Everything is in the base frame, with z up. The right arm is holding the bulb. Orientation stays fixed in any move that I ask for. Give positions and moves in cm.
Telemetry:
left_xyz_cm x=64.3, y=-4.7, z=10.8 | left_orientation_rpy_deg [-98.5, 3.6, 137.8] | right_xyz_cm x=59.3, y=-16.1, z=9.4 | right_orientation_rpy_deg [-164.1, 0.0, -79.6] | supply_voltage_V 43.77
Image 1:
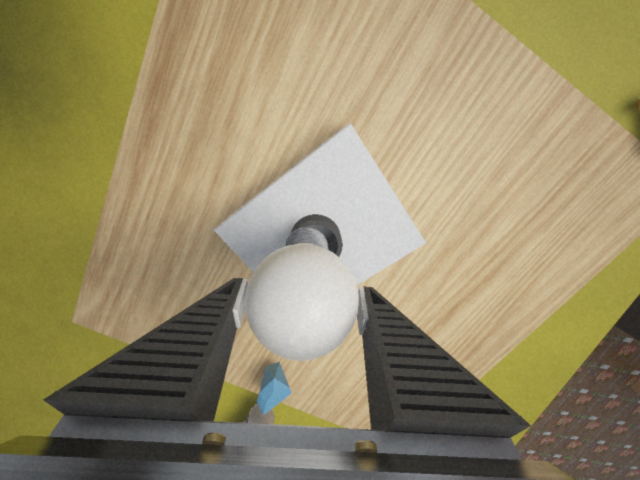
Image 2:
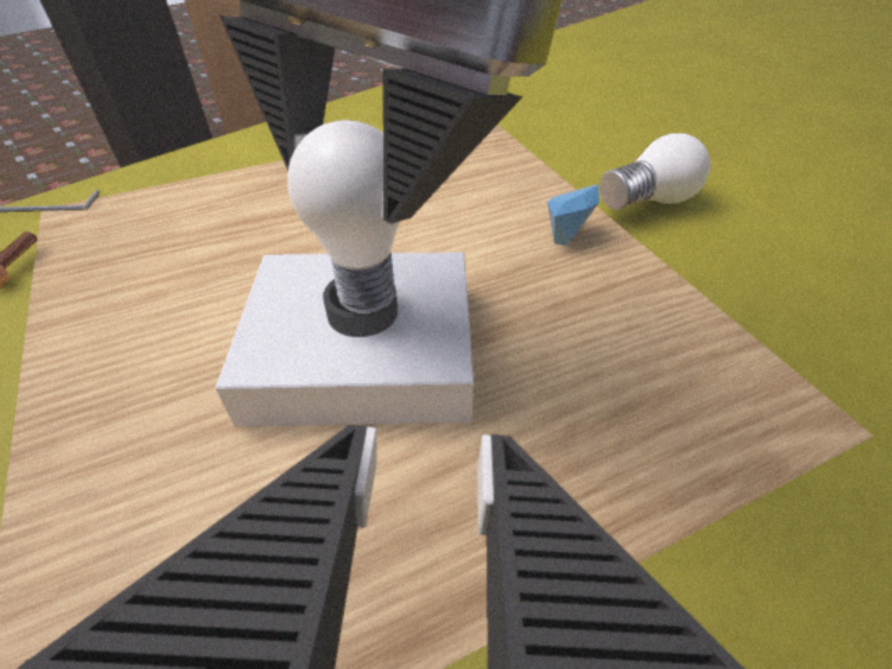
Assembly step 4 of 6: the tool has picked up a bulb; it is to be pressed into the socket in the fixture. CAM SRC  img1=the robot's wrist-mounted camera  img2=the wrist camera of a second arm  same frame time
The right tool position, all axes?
x=59.3, y=-16.1, z=9.4
